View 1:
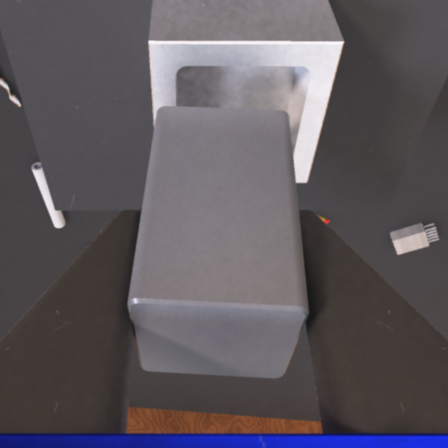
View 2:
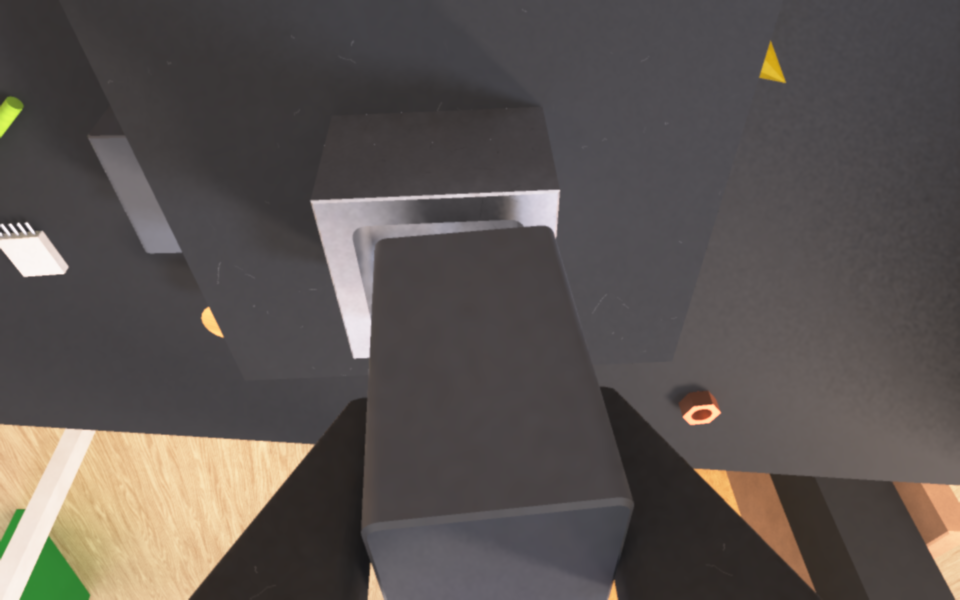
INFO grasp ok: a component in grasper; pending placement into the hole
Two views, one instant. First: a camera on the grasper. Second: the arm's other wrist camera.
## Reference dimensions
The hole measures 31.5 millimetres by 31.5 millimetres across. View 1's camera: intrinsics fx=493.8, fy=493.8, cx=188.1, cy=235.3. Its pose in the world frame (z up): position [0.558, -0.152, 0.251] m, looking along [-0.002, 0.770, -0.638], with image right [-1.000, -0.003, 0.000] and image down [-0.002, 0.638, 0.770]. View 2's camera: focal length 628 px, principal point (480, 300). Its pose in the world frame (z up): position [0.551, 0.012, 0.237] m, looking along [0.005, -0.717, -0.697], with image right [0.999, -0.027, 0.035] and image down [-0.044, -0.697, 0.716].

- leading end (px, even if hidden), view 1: (219, 155)
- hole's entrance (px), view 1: (238, 122)
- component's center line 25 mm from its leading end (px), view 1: (217, 234)
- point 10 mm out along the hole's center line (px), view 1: (241, 148)
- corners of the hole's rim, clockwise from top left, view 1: (175, 65), (312, 66), (290, 168), (177, 168)
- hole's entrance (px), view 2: (443, 285)
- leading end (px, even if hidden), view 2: (468, 296)
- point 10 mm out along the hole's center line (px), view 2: (443, 323)
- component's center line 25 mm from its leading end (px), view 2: (480, 405)
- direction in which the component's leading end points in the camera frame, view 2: [-0.09, -0.68, 0.73]
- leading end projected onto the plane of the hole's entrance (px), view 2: (467, 267)
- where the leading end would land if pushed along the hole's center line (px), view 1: (218, 136)

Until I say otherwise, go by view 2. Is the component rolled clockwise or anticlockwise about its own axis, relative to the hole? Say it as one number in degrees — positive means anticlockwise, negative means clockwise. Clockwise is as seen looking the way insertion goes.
0

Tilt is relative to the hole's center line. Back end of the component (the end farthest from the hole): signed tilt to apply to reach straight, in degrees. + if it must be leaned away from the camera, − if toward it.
3°

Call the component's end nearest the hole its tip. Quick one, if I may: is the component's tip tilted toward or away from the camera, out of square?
Away

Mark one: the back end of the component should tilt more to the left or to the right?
left

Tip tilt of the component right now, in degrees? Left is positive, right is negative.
+3°

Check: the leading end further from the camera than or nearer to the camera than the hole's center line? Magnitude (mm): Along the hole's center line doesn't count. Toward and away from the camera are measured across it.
4.7 mm nearer

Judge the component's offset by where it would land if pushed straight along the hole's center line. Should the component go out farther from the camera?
Yes

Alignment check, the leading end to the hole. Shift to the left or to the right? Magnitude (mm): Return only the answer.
4.6 mm left

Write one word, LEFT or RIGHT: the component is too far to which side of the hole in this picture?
RIGHT
